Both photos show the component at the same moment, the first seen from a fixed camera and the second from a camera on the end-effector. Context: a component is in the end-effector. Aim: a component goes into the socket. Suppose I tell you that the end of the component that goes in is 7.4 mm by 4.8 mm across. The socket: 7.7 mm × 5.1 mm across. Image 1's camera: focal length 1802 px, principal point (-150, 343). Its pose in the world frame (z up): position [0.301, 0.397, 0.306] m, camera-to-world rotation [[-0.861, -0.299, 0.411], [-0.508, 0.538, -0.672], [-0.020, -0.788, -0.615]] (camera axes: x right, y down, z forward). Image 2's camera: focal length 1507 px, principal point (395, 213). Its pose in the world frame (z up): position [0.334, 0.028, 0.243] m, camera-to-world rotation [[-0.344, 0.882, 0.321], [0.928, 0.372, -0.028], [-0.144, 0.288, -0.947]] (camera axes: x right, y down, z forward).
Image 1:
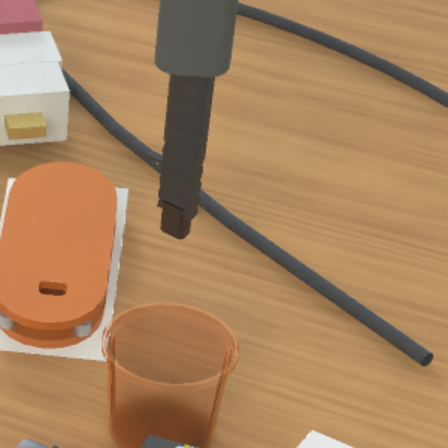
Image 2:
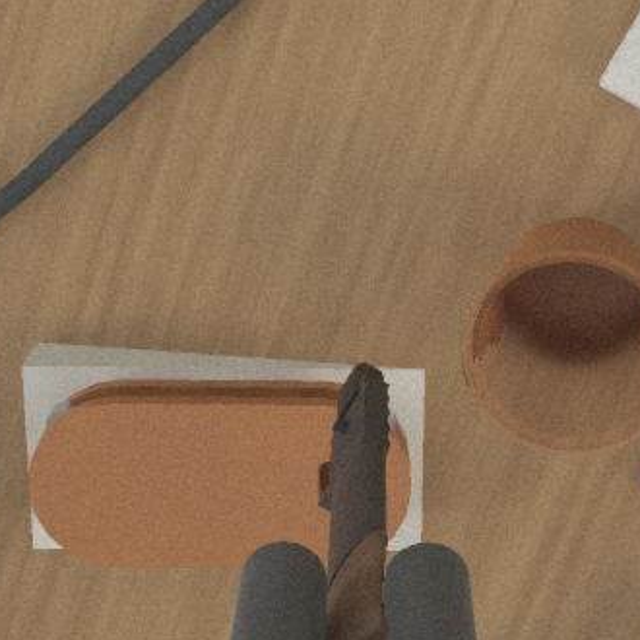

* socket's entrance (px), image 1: (52, 287)
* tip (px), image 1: (175, 230)
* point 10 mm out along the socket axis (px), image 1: (53, 261)
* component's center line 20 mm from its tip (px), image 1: (181, 172)
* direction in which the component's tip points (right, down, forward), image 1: [0.05, 0.68, 0.73]
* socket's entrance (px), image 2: (333, 482)
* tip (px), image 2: (360, 385)
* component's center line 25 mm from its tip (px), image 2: (358, 462)
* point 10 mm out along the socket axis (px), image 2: (331, 510)
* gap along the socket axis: 29.9 mm
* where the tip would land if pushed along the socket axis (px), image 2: (362, 313)
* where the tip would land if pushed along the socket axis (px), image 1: (166, 311)
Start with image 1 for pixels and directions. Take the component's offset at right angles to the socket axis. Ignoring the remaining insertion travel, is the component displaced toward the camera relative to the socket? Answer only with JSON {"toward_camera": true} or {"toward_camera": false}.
{"toward_camera": true}
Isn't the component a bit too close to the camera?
Yes
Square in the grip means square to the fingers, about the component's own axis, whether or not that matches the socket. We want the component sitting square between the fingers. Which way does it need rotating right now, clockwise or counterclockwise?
It needs rotating counterclockwise, by 29°.
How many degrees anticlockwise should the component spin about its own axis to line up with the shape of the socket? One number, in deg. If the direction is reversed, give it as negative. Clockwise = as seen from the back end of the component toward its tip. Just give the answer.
+29
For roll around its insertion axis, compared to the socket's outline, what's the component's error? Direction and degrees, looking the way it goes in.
Clockwise 29°
